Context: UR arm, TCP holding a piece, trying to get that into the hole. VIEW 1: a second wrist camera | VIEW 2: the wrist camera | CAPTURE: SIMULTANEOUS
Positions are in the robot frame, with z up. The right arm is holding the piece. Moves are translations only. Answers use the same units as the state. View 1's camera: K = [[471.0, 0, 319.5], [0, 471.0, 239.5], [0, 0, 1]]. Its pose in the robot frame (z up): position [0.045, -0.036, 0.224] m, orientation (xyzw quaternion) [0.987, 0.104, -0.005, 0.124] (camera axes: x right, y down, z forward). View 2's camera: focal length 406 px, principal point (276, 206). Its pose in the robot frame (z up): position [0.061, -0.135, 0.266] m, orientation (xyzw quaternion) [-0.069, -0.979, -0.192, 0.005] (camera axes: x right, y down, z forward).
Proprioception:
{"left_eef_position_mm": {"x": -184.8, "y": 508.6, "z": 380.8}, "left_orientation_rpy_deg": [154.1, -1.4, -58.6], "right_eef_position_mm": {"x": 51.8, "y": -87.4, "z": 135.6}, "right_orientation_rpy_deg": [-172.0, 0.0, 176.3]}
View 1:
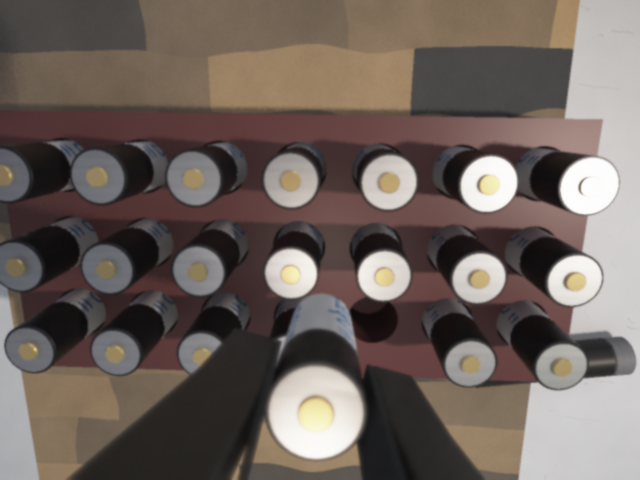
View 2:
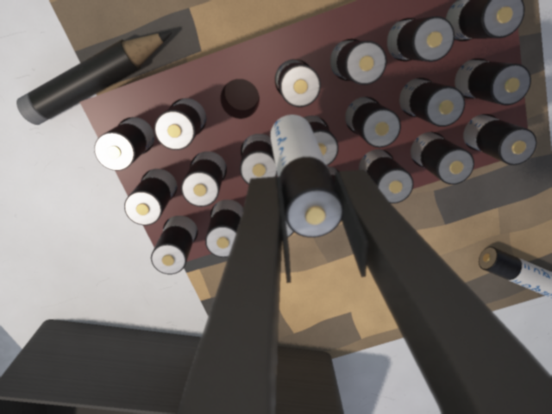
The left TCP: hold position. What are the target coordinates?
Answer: {"x": -184.8, "y": 508.6, "z": 380.8}
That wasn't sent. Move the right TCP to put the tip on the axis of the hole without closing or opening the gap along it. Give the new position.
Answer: {"x": 74.4, "y": -100.5, "z": 135.6}
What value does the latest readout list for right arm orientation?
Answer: [-172.0, 0.0, 176.3]
